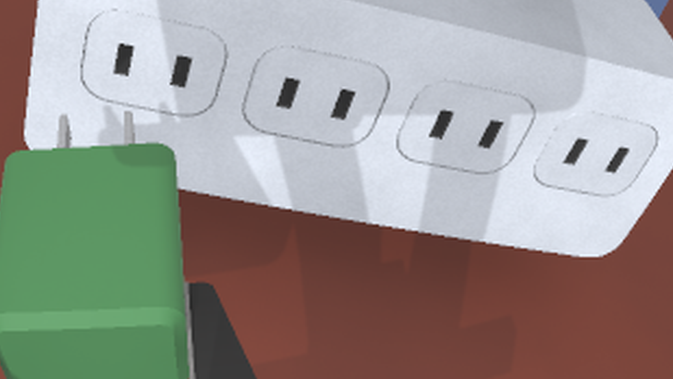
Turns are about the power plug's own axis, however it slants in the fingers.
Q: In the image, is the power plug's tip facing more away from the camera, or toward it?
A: Away
